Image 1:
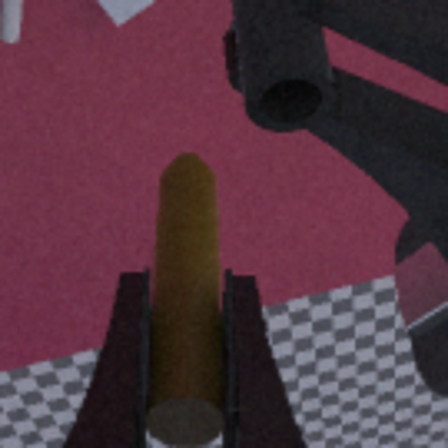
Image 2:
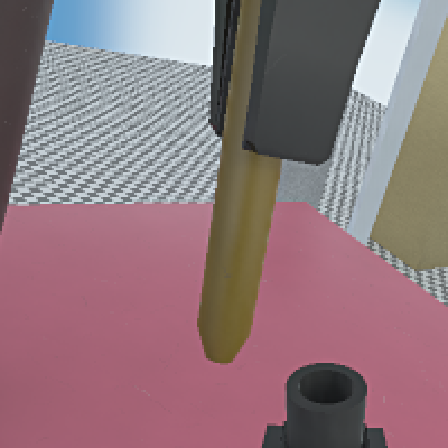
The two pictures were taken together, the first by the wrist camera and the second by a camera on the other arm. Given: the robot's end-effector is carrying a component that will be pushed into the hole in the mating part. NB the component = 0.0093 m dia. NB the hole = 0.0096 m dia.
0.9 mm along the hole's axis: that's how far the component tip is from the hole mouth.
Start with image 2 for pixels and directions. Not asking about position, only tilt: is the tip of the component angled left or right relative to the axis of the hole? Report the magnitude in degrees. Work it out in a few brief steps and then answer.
Tip at (219, 357)
30 mm back along its center line: (248, 179)
If it were straight, that would be at (199, 184)
The difference has a component of 46.3 px right
At about 6.82 px/mm, that's 46.3 / 6.82 = 6.8 mm
Its back end leans asin(6.8 / 30) = 13° that way, so its tip points left
Final answer: left, 13°
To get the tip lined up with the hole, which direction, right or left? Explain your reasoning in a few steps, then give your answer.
Tip at (219, 357), hole at (326, 386)
Gap along the axis ≈ 0.9 mm
Pushed straight in, it lands at (219, 361)
Its miss has a component of 105.4 px left
Scale that way ≈ 5.76 px/mm
Offset = 105.4 / 5.76 = 18.3 mm
Final answer: right
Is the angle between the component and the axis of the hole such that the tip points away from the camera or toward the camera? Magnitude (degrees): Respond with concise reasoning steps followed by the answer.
If it were straight, the component would be seen about 56° from end-on
It's seen about 66° from end-on
Its back end leans 66 - 56 = 10° away from the camera, so its tip points toward the camera
Final answer: toward, 10°
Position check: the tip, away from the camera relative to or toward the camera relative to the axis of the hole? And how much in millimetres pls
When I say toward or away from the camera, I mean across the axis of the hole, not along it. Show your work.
Image 2: tip at (219, 357), hole at (326, 386)
Image 1: tip at (188, 165), hole at (290, 101)
Let g be the gap along the axis, d the offset away from image 2's camera, and s the offset to the right in image 2
s ≈ -18.3 mm
In image 2 it looks 4.5 mm out along the axis: 0.79 g + 0.61 d + 0.07 s = 4.5
In image 1 it looks 6.9 mm out along the axis: 0.74 g - 0.42 d - 0.53 s = 6.9
Solving: g = 0.9 mm, d = 8.3 mm
Final answer: away, 8.3 mm
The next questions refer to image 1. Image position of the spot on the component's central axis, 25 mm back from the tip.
(187, 265)
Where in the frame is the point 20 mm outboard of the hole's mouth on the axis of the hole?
(308, 208)
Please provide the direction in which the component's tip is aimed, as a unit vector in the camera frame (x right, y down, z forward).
[0.00, -0.66, 0.75]
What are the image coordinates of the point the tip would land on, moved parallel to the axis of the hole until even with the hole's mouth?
(187, 160)
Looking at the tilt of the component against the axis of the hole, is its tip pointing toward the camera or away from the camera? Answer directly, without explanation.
away
